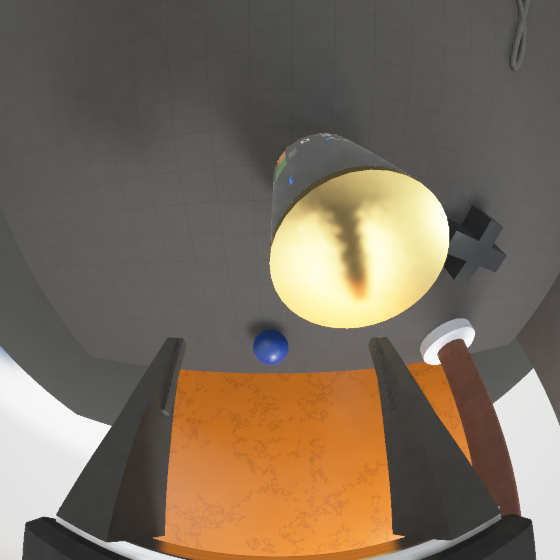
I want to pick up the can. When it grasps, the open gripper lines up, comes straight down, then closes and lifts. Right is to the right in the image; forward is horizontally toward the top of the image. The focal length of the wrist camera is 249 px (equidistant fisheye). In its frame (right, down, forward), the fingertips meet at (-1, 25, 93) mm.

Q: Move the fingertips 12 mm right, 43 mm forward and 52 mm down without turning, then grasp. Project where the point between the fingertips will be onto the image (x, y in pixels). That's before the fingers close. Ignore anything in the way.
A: (303, 186)

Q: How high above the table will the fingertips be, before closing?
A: 75 mm

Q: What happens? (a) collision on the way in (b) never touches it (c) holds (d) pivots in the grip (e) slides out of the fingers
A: a
